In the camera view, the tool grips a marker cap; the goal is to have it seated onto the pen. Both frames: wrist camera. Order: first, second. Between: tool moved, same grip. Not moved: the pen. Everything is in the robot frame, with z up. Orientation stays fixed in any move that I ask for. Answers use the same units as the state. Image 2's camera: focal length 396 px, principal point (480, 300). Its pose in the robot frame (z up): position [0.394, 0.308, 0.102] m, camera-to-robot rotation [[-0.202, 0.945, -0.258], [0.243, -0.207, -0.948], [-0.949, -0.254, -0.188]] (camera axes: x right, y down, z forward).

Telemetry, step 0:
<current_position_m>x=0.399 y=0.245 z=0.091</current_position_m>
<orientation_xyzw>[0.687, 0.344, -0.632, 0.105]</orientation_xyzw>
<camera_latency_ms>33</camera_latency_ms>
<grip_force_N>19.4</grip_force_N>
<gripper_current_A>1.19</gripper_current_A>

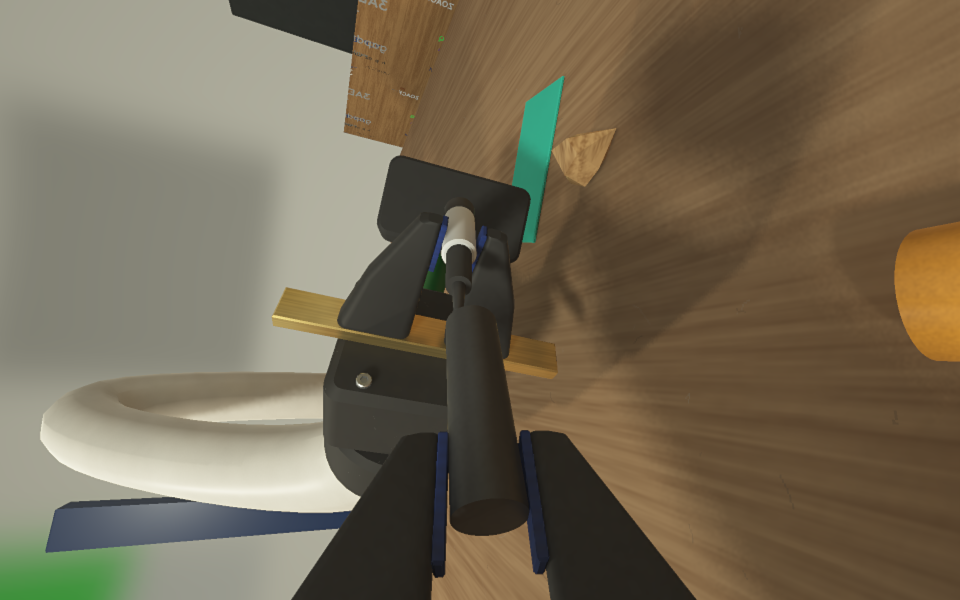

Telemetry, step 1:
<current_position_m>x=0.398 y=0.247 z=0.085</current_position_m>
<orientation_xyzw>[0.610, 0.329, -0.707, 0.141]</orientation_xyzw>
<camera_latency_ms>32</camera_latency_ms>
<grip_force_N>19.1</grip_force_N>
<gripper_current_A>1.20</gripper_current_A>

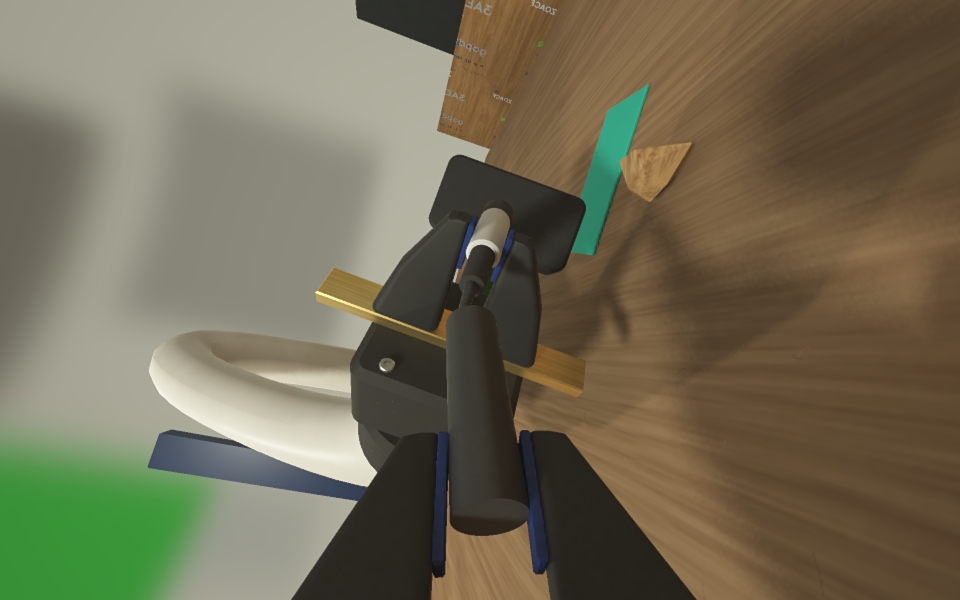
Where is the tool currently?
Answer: x=0.398 y=0.247 z=0.085
